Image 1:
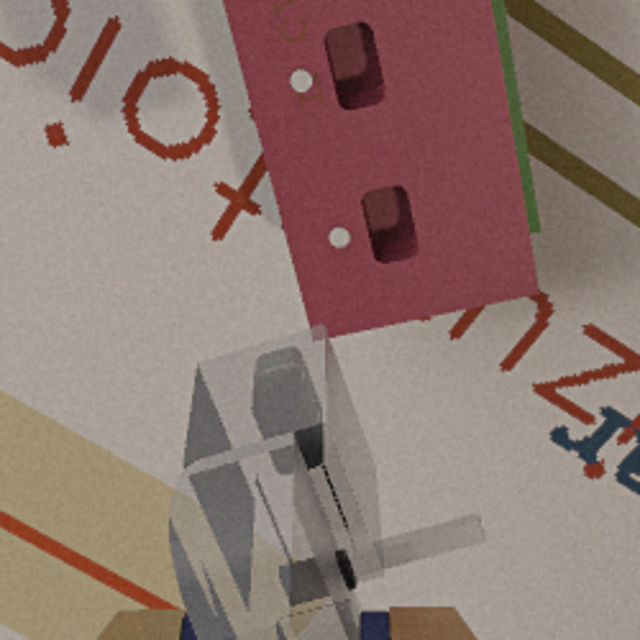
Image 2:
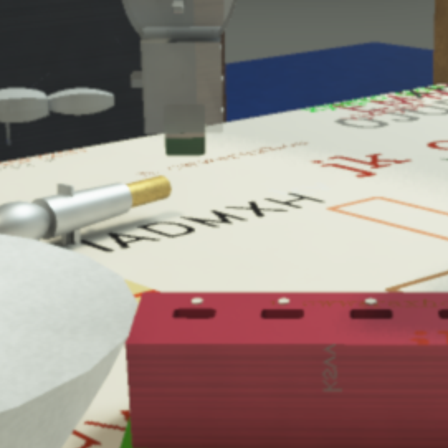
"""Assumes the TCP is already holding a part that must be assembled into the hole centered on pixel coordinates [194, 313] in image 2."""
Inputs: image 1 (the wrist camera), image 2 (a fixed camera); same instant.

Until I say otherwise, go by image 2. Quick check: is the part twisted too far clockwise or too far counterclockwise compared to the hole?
counterclockwise

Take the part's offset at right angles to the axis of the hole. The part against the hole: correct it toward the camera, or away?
toward the camera

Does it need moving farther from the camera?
No.
